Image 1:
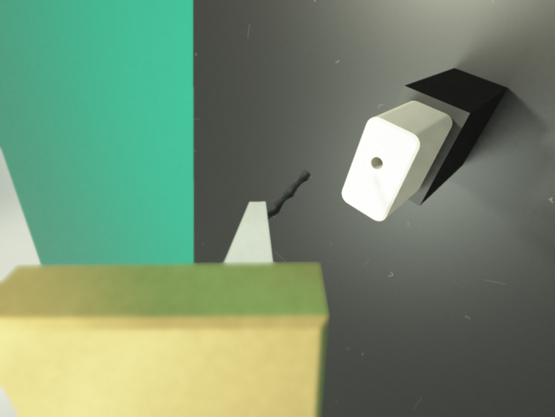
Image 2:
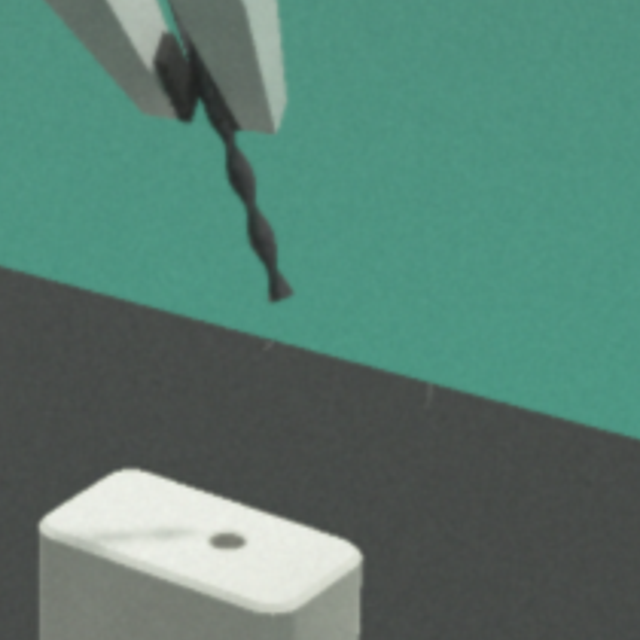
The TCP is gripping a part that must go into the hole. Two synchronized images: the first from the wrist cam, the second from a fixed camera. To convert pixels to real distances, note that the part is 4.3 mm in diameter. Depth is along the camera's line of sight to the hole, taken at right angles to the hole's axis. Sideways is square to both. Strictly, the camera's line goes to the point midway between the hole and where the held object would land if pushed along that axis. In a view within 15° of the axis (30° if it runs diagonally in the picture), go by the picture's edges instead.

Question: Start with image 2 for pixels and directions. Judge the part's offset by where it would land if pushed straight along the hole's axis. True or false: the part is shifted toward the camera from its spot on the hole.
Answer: False

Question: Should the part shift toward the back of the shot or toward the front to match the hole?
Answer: Toward the front

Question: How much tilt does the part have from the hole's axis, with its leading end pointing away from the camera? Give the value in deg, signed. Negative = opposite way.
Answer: -7

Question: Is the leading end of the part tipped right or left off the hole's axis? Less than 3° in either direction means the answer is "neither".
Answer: right
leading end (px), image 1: (307, 173)
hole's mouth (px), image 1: (376, 163)
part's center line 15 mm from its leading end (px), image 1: (286, 196)
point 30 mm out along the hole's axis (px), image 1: (342, 184)
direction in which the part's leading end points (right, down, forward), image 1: [0.61, -0.65, 0.46]
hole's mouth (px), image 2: (227, 539)
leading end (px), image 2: (281, 298)
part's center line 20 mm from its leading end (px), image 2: (243, 183)
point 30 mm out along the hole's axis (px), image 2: (230, 369)
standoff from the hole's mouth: 37 mm
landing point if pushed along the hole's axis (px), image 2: (276, 509)
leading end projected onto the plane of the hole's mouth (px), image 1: (353, 149)

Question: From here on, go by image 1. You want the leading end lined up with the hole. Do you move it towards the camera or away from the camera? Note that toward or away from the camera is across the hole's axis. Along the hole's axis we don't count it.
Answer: towards

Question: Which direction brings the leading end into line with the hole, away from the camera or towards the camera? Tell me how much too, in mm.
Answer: 7 mm towards
